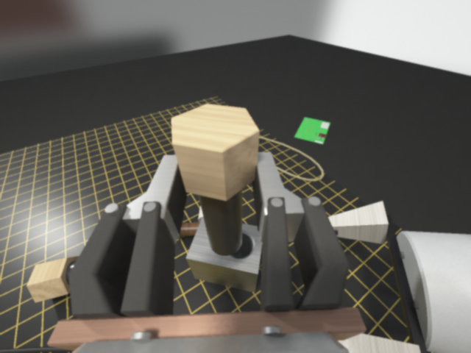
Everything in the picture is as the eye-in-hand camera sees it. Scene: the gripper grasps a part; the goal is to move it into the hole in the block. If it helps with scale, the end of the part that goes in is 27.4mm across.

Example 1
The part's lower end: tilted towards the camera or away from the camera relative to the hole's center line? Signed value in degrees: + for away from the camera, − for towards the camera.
0
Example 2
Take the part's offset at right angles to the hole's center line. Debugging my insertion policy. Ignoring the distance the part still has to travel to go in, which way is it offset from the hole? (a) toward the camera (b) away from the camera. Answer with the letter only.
a
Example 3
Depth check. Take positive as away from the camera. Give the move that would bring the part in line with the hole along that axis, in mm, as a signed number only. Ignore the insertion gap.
+17
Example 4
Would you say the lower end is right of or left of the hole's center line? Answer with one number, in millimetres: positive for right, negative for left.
-13
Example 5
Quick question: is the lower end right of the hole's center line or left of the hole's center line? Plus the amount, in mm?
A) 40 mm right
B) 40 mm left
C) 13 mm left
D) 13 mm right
C
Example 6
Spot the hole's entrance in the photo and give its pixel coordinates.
[239, 243]
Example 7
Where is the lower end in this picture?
[225, 240]
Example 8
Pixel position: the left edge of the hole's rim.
[226, 244]
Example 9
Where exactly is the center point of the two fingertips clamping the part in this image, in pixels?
[219, 169]
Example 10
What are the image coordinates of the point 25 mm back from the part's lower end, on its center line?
[224, 224]
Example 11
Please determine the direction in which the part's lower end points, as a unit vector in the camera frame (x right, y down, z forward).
[0.01, 0.71, 0.70]
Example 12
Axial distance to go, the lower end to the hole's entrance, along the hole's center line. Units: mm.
40 mm
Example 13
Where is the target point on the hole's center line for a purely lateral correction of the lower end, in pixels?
[239, 222]
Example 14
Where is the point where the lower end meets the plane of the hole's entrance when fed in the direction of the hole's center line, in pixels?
[227, 260]
